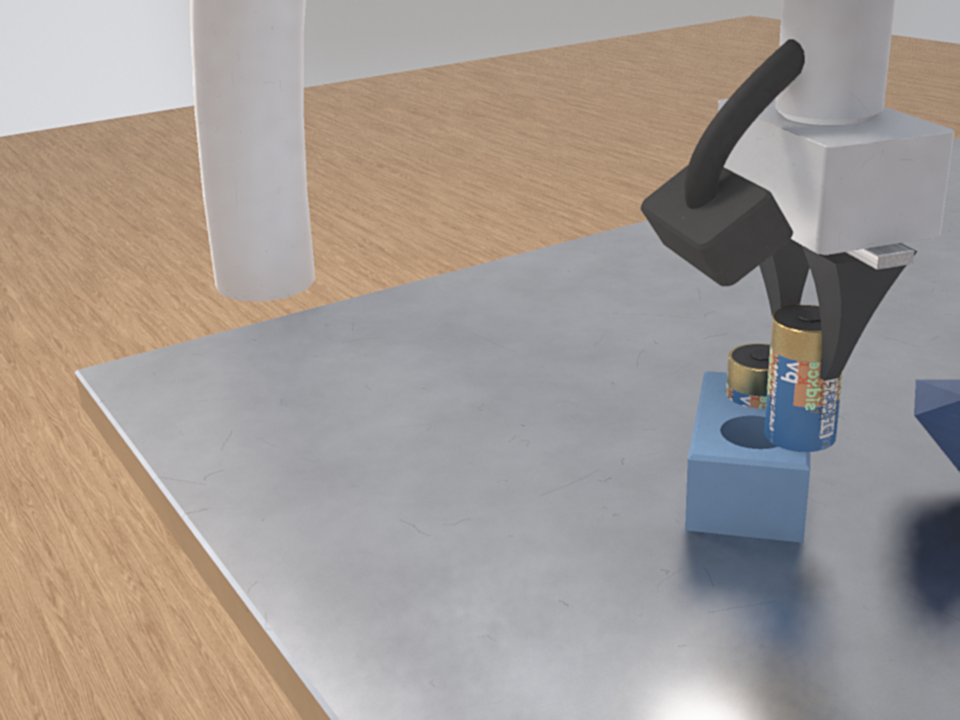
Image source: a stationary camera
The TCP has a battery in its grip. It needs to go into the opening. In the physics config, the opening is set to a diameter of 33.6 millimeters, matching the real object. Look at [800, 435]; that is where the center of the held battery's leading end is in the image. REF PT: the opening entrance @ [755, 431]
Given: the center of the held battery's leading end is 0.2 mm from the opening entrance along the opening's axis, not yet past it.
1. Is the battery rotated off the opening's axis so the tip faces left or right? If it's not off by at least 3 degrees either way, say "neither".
neither
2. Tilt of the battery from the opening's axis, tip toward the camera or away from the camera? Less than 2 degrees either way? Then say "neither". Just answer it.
neither
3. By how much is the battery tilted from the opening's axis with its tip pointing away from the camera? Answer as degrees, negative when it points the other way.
0.0
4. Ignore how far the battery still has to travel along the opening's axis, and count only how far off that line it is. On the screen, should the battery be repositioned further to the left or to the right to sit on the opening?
It should be repositioned further to the left.
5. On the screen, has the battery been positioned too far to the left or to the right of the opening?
It has been positioned too far to the right.
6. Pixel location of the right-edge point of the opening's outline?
[791, 435]
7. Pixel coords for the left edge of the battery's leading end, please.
[764, 432]
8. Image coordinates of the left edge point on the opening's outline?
[720, 428]
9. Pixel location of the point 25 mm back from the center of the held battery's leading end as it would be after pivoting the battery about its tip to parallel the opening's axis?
[804, 388]
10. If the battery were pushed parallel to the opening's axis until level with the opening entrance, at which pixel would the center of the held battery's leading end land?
[800, 435]
